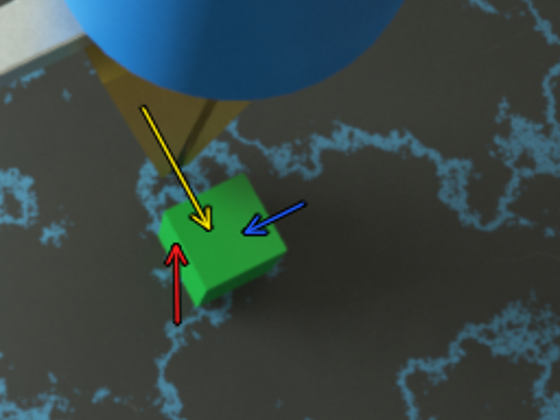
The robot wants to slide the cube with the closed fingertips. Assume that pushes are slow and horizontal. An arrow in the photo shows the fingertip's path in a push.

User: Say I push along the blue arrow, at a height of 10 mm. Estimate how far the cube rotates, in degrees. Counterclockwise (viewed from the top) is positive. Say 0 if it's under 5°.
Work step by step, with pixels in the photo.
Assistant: The push goes from (303, 203) to (246, 232).
In the photo, it goes mostly left.
The center of mass is at (219, 242).
The push's line passes through the center of mass.
Pushing left, through the center of mass, slides it with almost no turn.
Answer: 0
